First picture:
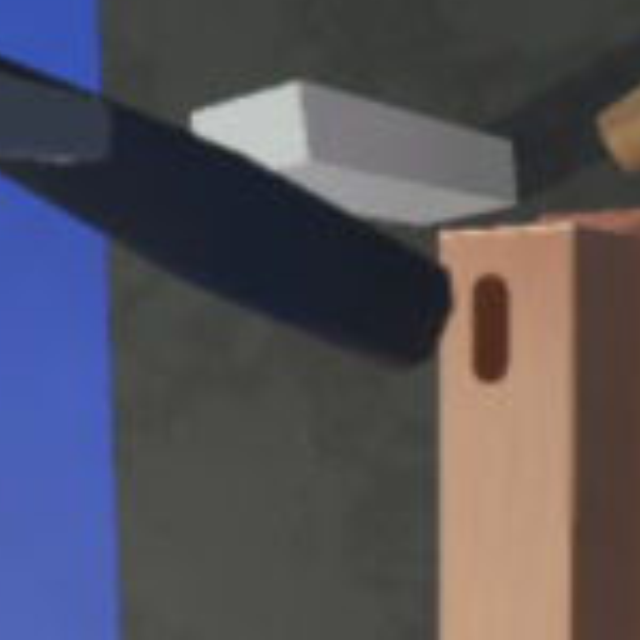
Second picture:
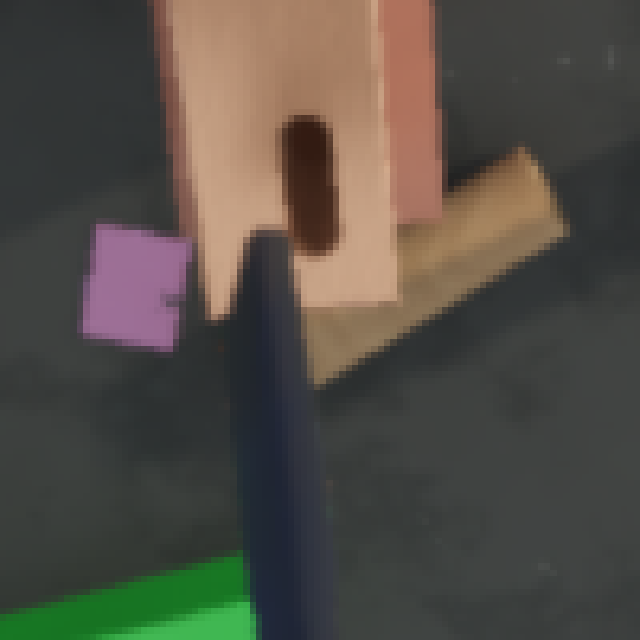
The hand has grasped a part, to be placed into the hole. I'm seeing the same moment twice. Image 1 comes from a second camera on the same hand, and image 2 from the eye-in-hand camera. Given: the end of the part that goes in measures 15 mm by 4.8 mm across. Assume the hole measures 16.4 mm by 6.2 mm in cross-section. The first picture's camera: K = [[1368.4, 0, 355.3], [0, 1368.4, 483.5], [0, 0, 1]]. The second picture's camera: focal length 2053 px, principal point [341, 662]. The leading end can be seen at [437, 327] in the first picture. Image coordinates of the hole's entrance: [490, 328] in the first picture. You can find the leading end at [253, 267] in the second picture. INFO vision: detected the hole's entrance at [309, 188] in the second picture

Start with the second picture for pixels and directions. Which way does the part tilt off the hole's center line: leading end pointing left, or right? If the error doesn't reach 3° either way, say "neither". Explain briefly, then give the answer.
Leading end at [253, 267]
50 mm back along its center line: [295, 609]
If it were straight, that would be at [231, 486]
The difference has a component of 72.4 px right
At about 12.35 px/mm, that's 72.4 / 12.35 = 5.9 mm
Its rear end leans asin(5.9 / 50) = 7° that way, so its leading end points left
=> Left
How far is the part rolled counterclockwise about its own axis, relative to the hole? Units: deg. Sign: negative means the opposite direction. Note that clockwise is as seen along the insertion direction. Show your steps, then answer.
Across its leading end, its midline runs from [239, 265] to [267, 269]
Matched to the hole, that would run from [239, 268] to [267, 265]
So it's rolled about 18° clockwise
=> -18
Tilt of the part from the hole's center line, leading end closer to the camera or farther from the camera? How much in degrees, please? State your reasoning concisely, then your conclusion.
Leading end at [253, 267]
50 mm back along its center line: [295, 609]
If it were straight, that would be at [231, 486]
The difference has a component of 128.5 px farther from the camera
At about 10.93 px/mm, that's 128.5 / 10.93 = 11.8 mm
Its rear end leans asin(11.8 / 50) = 14° that way, so its leading end points closer to the camera
=> 14° closer
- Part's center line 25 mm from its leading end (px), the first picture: [318, 269]
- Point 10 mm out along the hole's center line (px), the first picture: [456, 327]
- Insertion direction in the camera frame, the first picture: [0.55, -0.08, 0.83]
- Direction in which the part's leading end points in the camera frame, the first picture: [0.60, 0.18, 0.78]
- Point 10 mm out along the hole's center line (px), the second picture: [308, 217]
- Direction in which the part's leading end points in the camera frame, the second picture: [-0.10, -0.70, 0.70]
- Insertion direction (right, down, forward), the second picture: [0.00, -0.51, 0.86]
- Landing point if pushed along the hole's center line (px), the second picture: [261, 189]
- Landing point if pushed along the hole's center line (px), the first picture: [522, 330]
